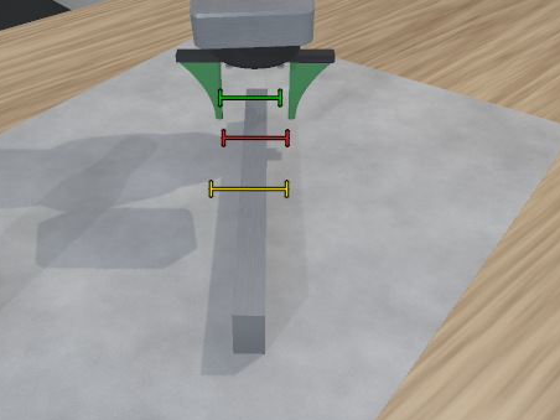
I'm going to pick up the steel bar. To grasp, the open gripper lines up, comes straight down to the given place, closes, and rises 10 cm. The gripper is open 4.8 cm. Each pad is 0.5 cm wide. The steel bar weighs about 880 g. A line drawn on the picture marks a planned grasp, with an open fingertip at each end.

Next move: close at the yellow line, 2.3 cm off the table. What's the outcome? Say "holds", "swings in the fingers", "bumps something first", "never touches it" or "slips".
holds
